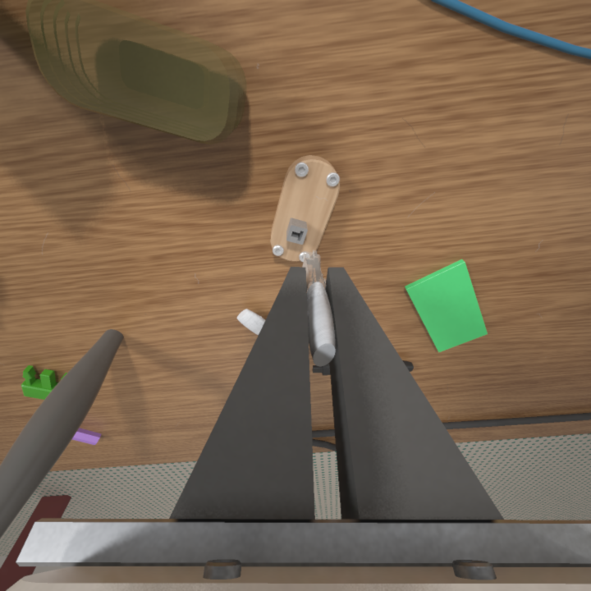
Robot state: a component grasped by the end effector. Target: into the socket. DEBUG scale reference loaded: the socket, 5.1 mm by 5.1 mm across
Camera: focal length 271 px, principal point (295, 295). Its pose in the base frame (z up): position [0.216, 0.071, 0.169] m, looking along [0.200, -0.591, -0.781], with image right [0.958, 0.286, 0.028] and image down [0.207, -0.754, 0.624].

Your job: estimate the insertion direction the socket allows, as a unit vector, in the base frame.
[0.00, 0.00, -1.00]

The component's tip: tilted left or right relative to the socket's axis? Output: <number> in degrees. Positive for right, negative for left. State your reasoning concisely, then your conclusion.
Tip at (309, 254)
50 mm back along its center line: (323, 350)
If it were straight, that would be at (322, 347)
The difference has a component of 1.0 px right
At about 3.69 px/mm, that's 1.0 / 3.69 = 0.3 mm
Its rear end leans asin(0.3 / 50) = 0° that way
=> 0

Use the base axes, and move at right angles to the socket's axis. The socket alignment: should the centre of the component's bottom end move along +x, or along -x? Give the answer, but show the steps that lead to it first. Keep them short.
Move right ≈ -4.6 mm, along [0.92, 0.39, 0.00]
Move farther from the camera ≈ 0.7 mm, along [0.39, -0.92, 0.00]
x: -4.6 × 0.92 + 0.7 × 0.39 = -4.0 mm
=> -x

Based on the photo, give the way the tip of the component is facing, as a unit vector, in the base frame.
[-0.02, 0.02, -1.00]

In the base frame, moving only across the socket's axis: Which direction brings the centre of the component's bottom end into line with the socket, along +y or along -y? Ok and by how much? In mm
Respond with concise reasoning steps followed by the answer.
Move right ≈ -4.6 mm, along [0.92, 0.39, 0.00]
Move farther from the camera ≈ 0.7 mm, along [0.39, -0.92, 0.00]
y: -4.6 × 0.39 + 0.7 × -0.92 = -2.4 mm
=> -y, 2.4 mm

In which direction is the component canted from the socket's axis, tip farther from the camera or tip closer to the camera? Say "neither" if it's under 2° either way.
neither

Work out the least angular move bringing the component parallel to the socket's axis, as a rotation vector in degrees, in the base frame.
[-1, -1, 0]

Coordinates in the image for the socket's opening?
(296, 235)

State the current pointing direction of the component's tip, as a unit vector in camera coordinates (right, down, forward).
[-0.04, -0.64, 0.77]

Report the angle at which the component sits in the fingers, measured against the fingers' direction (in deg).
10°

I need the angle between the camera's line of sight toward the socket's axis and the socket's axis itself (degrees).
26°

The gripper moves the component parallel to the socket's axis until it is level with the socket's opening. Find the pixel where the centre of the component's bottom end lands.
(306, 232)

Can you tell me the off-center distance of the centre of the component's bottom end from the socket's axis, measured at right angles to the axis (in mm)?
4.7 mm
